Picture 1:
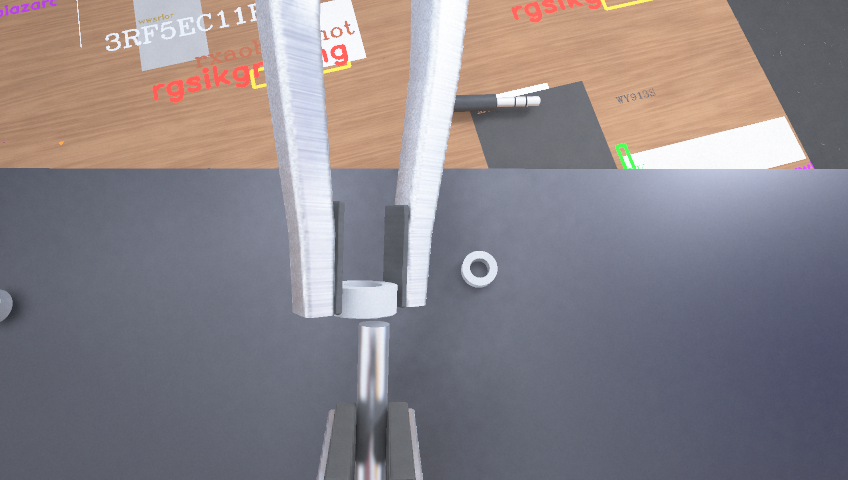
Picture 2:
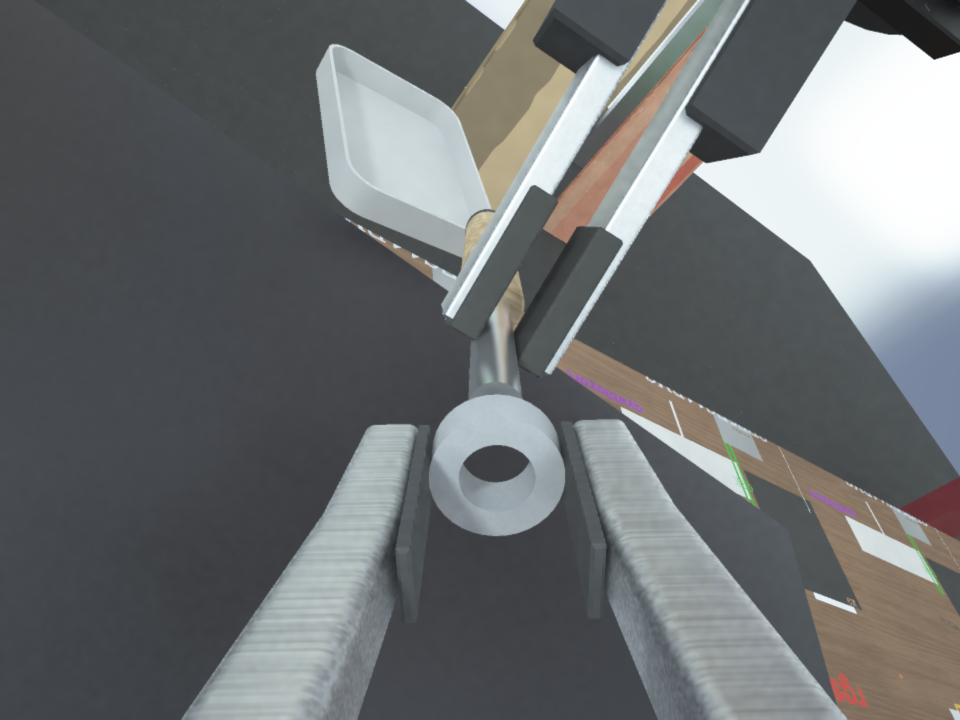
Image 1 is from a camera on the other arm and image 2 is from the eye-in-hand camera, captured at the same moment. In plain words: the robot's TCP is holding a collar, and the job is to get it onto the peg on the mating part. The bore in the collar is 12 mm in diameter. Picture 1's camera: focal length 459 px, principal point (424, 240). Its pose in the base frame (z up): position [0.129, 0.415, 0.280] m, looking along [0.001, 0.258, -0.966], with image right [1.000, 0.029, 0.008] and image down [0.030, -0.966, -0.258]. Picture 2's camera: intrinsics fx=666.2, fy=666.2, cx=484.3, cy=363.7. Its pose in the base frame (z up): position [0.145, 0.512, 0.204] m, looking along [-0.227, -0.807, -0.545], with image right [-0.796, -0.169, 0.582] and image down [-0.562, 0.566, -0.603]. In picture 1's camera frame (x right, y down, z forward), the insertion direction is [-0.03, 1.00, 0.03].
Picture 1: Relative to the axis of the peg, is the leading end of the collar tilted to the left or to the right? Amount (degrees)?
0 degrees

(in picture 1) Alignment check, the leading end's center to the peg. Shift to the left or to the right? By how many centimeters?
Right, 0.4 cm

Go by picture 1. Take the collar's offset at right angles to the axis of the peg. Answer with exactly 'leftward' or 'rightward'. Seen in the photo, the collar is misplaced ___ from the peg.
leftward

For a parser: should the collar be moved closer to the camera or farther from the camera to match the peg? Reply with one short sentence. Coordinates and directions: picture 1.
It should be moved closer to the camera.

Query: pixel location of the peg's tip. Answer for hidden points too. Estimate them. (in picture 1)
(374, 324)

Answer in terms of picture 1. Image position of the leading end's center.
(362, 312)

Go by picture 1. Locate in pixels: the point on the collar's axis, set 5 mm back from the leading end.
(363, 296)

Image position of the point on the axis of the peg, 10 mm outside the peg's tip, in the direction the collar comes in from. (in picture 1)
(375, 290)

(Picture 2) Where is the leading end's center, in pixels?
(495, 451)

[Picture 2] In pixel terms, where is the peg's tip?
(495, 407)

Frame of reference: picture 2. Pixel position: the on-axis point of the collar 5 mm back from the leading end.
(496, 466)

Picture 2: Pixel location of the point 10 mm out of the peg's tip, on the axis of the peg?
(497, 435)

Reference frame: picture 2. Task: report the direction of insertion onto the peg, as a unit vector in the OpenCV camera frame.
[0.00, -0.37, 0.93]

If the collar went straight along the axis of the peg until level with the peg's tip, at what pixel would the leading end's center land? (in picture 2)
(495, 444)

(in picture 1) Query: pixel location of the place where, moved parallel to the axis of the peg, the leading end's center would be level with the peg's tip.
(362, 319)

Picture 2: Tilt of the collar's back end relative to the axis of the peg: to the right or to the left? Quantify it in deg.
0 degrees

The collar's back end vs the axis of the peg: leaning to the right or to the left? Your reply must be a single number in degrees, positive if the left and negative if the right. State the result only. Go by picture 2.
0
